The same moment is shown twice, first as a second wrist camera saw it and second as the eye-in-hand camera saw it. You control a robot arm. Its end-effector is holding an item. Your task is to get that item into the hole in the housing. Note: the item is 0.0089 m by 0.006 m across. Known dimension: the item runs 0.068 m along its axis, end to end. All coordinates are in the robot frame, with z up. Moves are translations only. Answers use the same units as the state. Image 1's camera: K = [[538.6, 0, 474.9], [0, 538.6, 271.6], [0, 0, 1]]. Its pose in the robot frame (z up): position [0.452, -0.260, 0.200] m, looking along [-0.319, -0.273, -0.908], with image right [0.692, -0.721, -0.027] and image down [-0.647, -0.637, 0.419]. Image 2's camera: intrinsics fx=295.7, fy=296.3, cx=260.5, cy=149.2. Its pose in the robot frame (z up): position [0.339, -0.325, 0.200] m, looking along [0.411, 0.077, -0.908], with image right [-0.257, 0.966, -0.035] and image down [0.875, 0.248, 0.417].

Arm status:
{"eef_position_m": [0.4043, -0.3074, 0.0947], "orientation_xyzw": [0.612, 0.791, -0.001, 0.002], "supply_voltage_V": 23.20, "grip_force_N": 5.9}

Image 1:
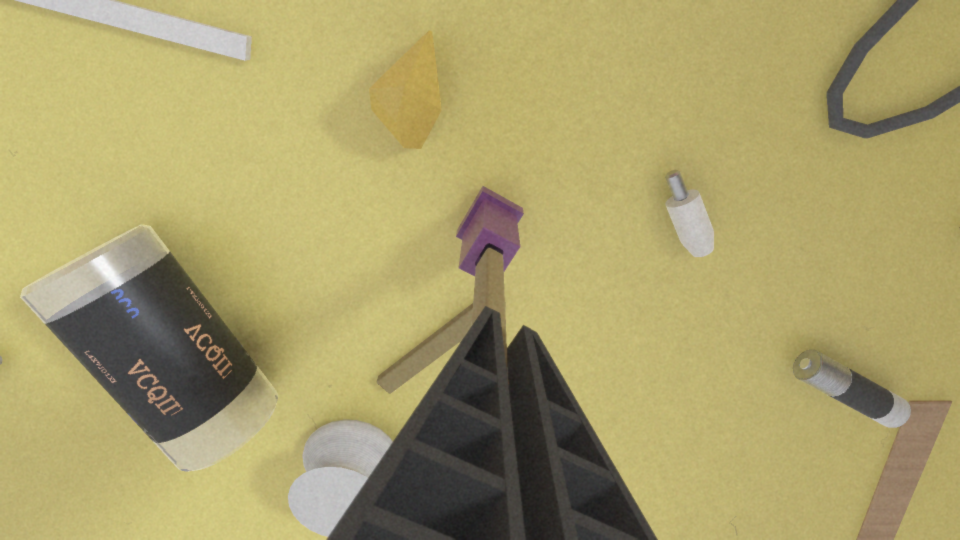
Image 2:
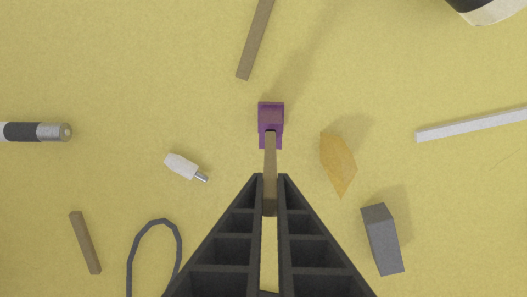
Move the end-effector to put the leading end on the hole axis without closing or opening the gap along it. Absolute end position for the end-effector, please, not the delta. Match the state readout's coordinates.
[0.4043, -0.3073, 0.0947]
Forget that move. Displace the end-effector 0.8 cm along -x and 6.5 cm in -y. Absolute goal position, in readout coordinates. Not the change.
[0.3963, -0.3724, 0.0947]
